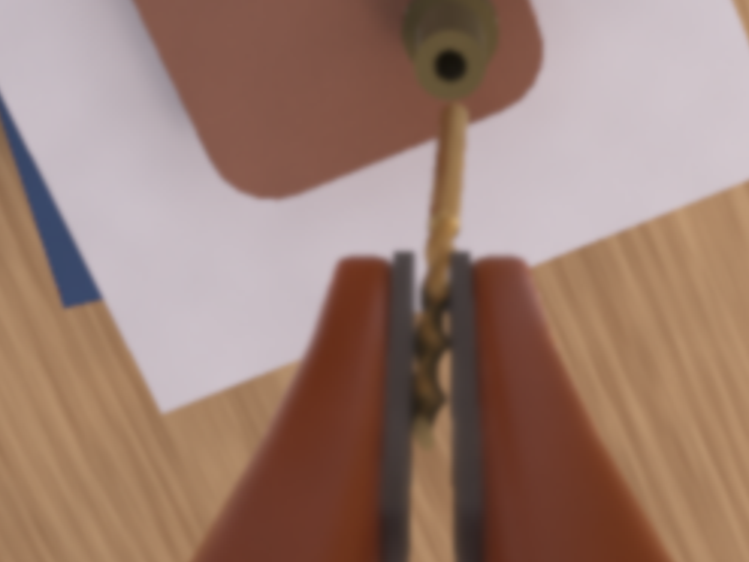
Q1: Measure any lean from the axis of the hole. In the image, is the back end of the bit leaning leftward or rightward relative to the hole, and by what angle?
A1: Leftward, 2°
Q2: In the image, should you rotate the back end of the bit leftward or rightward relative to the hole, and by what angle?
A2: Rightward, 2°
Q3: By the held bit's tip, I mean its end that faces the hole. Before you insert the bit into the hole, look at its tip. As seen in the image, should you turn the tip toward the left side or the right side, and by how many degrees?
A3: The left side, 2 degrees
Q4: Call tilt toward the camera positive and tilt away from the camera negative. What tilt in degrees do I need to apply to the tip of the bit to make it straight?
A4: -8°
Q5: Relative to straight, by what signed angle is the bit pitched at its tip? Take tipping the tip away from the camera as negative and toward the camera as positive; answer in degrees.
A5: +8°
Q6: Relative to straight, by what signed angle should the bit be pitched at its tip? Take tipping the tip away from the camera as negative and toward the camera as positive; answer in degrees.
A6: -8°
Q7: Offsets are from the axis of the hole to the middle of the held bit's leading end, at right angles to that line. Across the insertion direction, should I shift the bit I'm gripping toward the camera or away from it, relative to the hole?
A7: I should shift it toward the camera.
